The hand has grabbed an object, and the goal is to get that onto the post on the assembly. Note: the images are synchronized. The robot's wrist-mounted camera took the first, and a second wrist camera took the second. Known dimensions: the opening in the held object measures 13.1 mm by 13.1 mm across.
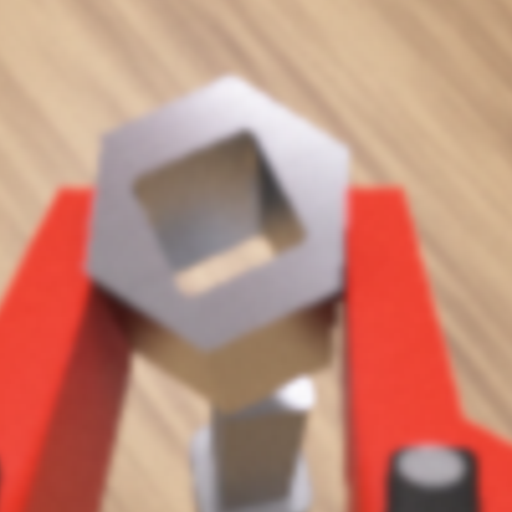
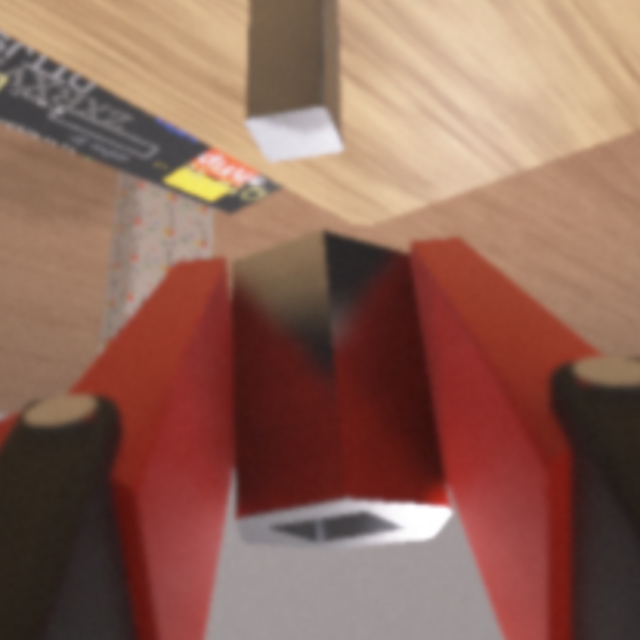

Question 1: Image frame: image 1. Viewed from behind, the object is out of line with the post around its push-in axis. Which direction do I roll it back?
Clockwise
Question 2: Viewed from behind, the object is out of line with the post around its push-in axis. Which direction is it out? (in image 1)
Counterclockwise
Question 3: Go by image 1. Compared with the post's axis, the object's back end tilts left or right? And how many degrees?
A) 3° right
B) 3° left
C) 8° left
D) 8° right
B
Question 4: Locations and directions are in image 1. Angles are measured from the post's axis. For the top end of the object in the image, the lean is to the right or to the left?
left
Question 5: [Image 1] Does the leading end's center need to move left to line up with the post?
no
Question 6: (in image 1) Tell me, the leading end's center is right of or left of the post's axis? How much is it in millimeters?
3 mm left
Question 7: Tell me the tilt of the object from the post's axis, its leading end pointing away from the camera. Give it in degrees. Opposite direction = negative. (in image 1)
7
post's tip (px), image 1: (260, 370)
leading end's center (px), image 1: (237, 303)
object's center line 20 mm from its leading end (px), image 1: (227, 254)
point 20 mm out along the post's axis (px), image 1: (264, 317)
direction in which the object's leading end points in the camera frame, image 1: [0.00, 0.26, 0.97]
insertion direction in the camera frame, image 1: [-0.07, 0.38, 0.92]
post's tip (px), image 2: (295, 136)
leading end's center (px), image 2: (319, 280)
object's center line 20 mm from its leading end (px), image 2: (330, 414)
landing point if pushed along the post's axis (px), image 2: (317, 134)
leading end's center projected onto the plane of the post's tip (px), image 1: (235, 370)
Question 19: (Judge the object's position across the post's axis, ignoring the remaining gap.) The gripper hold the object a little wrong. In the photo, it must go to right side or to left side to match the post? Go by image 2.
Left side
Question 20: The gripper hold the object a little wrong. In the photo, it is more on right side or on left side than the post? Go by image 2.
Right side
